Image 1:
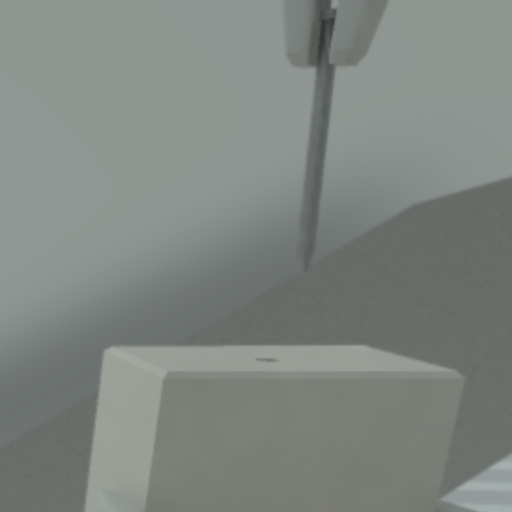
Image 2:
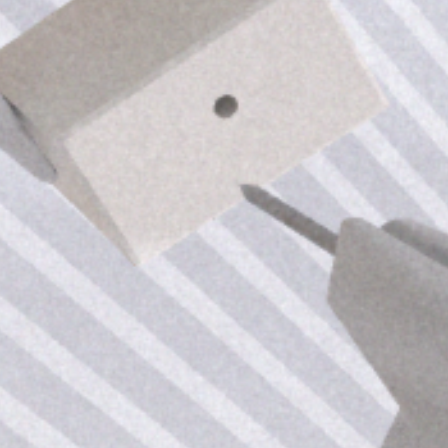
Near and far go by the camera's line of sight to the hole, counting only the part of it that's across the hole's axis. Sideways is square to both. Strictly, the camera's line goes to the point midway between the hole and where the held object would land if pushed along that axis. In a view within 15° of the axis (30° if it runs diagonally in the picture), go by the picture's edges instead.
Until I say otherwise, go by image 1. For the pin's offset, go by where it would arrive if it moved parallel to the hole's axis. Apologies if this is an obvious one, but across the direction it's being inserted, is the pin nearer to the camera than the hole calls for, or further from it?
further
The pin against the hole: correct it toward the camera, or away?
toward the camera
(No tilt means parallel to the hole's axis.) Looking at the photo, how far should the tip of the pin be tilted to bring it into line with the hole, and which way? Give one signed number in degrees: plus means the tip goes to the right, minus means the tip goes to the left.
-3.4°
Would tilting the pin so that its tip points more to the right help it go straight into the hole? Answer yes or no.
no
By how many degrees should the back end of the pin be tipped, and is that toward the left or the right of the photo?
3.4°, toward the right.
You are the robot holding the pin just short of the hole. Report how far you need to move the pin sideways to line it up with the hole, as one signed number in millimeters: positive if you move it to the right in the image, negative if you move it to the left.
-2.0 mm
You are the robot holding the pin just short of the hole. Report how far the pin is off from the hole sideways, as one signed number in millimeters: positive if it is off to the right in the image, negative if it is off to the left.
+2.0 mm
